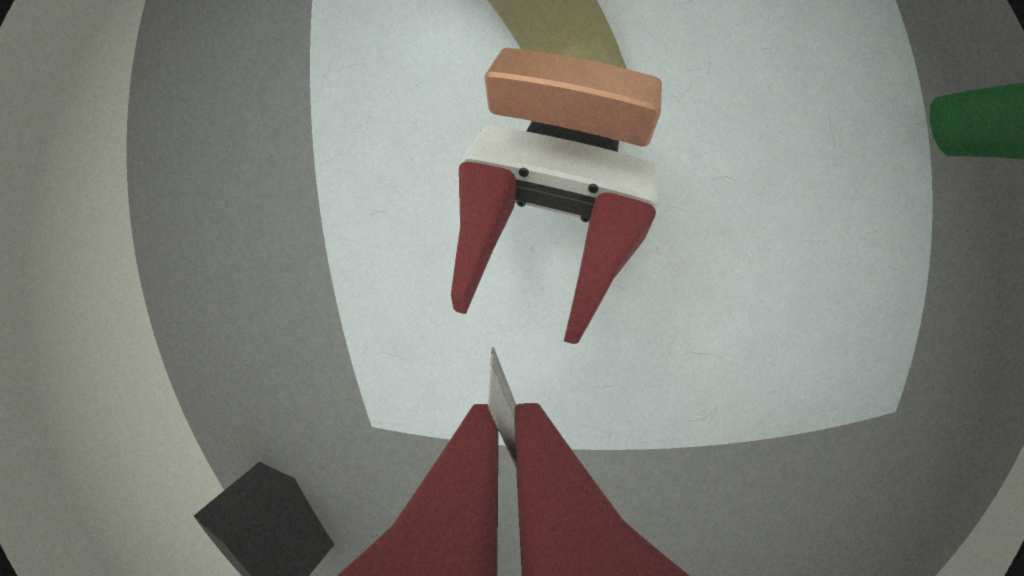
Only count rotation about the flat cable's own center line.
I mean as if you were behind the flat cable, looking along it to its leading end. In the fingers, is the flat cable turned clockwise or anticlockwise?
Anticlockwise
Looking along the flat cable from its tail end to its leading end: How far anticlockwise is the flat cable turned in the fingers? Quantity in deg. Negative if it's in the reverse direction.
18
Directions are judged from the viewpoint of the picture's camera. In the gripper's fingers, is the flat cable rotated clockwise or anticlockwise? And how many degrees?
18 deg anticlockwise
